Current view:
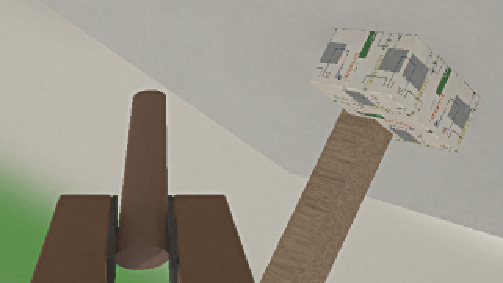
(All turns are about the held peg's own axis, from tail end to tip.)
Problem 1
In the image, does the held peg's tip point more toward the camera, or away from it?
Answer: away
